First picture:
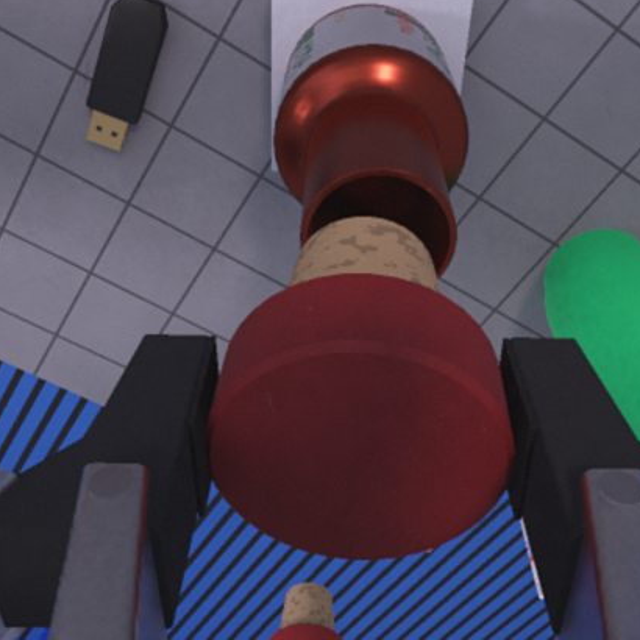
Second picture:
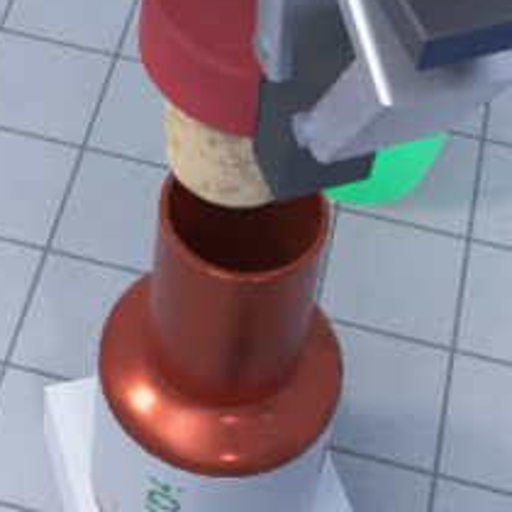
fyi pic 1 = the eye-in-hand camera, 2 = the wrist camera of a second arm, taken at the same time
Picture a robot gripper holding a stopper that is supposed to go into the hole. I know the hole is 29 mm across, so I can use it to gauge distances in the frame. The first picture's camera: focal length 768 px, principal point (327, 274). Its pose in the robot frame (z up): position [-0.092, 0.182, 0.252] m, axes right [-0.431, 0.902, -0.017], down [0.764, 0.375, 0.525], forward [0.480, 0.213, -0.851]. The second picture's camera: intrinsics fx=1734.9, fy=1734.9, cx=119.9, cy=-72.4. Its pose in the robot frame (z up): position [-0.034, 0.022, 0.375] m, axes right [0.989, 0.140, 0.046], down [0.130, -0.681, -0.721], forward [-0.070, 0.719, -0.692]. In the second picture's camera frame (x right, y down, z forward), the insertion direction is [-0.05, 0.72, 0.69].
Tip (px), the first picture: (364, 277)
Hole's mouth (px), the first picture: (378, 241)
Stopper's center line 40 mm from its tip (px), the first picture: (357, 450)
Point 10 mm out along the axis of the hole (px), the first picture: (380, 266)
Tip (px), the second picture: (233, 149)
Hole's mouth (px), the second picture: (244, 207)
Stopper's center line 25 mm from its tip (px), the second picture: (254, 56)
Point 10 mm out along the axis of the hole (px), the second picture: (250, 174)
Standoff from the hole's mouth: 23.3 mm
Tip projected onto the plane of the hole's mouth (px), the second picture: (221, 230)
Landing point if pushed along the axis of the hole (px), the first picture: (361, 215)
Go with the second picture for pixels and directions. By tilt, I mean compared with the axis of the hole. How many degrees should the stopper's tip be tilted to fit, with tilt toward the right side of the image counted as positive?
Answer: 3°
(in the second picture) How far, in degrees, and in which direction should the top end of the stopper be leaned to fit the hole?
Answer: 3° to the left
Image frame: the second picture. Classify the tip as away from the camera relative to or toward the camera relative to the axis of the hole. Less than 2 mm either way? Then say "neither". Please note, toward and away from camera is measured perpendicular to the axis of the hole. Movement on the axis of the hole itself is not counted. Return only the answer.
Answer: Toward
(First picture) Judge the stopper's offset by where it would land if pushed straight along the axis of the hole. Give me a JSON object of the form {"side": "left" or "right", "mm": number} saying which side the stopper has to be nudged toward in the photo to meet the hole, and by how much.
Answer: {"side": "right", "mm": 3.1}
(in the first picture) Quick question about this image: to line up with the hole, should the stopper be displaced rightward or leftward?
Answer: It should be displaced rightward.
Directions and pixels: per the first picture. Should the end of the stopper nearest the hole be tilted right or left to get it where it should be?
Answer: left
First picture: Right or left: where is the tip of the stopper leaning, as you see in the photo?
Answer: right
